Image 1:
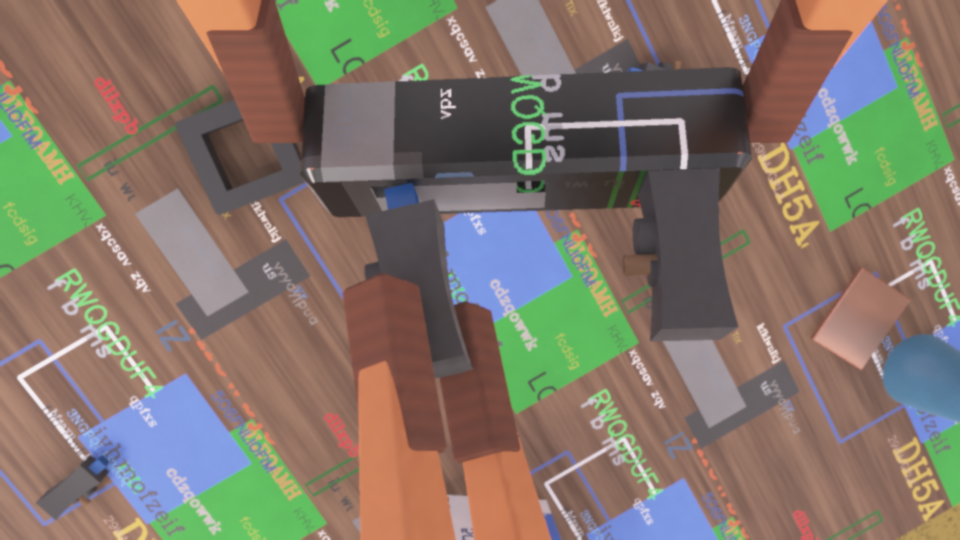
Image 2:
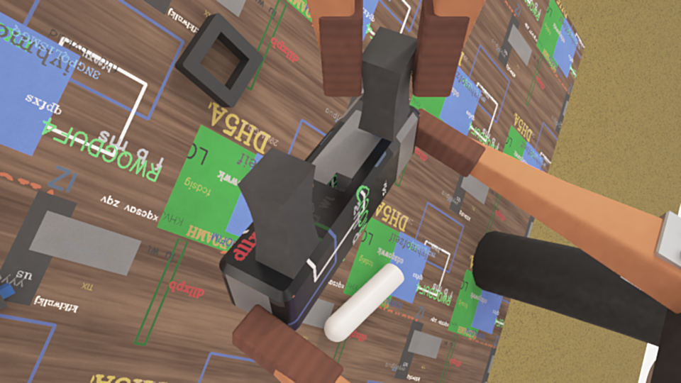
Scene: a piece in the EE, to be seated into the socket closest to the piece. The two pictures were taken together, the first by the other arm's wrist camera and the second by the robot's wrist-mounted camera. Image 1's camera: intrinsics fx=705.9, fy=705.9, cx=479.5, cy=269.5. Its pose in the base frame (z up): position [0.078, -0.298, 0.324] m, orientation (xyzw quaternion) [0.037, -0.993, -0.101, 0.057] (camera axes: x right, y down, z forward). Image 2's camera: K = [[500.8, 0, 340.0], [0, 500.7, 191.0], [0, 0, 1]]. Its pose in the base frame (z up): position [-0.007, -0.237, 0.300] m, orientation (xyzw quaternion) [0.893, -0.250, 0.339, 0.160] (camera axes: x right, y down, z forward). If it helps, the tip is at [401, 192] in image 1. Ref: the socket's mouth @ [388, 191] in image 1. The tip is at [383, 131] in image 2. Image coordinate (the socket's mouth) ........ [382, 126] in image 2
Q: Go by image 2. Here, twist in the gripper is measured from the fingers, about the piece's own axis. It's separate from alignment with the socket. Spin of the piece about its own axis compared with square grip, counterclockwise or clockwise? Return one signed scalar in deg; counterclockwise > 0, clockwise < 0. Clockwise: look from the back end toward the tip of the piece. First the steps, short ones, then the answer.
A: Across its tip, its midline runs from [375, 128] to [391, 134]
Square in the fingers, that would run from [374, 131] to [391, 131]
So it's rolled about 25° clockwise
So: -25
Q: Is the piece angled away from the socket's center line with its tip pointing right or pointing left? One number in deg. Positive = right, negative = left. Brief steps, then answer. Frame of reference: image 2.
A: Tip at [383, 131]
20 mm back along its center line: [387, 79]
If it were straight, that would be at [388, 67]
The difference has a component of 0.1 px right
At about 4.36 px/mm, that's 0.1 / 4.36 = 0.0 mm
Its back end leans asin(0.0 / 20) = 0° that way
So: 0
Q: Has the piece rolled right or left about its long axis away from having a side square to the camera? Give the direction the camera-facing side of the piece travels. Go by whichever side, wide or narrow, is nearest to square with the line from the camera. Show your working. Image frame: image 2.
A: Across its tip, its midline runs from [375, 128] to [391, 134]
Square to the camera, that would run from [374, 130] to [391, 131]
So it's rolled about 20° left
So: left
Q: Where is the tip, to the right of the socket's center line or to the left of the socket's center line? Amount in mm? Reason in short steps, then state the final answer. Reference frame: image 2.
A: Tip at [383, 131], socket at [382, 126]
Gap along the axis ≈ 0.7 mm
Pushed straight in, it lands at [383, 133]
Its miss has a component of 1.4 px right
Scale that way ≈ 3.78 px/mm
Offset = 1.4 / 3.78 = 0.4 mm
So: right, 0.4 mm
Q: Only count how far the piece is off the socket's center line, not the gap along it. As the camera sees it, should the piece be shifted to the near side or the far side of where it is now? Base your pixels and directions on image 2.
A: the far side
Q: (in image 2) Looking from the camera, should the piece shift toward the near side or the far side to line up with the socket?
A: Far side
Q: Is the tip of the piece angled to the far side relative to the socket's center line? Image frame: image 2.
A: yes
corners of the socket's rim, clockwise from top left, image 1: [370, 186], [400, 185], [405, 196], [376, 197]
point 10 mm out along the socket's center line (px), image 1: [386, 251]
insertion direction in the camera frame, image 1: [-0.01, -0.96, 0.28]
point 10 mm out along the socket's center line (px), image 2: [384, 96]
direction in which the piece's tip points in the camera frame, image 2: [0.02, 0.49, 0.87]
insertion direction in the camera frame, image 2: [0.00, 0.65, 0.76]
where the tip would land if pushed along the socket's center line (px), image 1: [401, 187]
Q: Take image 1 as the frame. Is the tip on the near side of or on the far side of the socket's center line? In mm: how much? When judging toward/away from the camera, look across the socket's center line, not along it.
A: near side, 1.8 mm
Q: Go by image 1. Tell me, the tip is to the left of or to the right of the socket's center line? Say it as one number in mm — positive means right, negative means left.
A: +2.1
